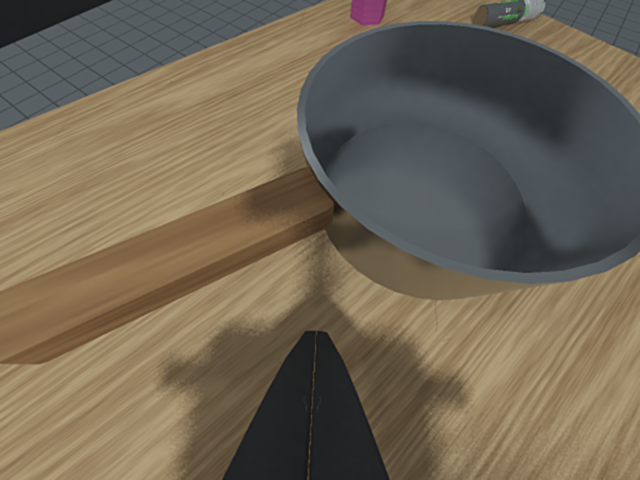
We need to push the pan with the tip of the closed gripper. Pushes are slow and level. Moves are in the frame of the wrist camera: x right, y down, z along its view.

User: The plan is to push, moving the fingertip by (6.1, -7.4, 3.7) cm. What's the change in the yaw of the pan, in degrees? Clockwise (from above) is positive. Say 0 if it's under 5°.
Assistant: 0

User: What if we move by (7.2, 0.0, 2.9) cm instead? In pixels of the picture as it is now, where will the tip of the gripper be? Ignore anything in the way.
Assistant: (458, 315)
